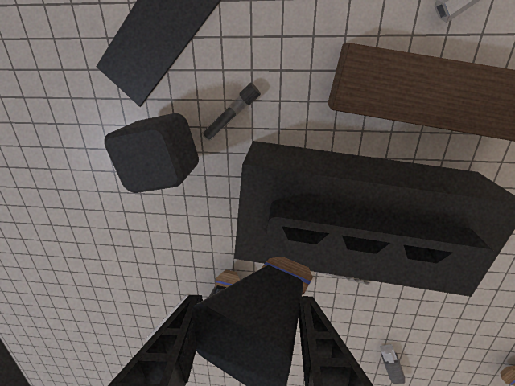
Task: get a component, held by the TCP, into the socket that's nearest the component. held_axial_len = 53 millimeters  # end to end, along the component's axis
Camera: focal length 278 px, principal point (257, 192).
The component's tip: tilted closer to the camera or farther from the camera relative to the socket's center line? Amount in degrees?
farther, 6 degrees
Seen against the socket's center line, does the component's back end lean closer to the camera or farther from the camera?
closer
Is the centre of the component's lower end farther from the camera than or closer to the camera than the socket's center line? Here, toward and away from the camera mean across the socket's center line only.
farther
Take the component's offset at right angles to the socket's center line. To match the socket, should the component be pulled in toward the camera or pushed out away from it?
Pulled in
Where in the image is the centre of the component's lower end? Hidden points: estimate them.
(294, 265)
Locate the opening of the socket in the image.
(303, 236)
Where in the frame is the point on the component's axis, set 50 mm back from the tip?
(241, 344)
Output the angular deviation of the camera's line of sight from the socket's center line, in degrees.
35 degrees
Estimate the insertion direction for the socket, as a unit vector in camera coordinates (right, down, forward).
[0.11, -0.45, 0.89]
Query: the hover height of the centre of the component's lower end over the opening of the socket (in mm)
20 mm
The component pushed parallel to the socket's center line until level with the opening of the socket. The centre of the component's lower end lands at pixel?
(294, 241)
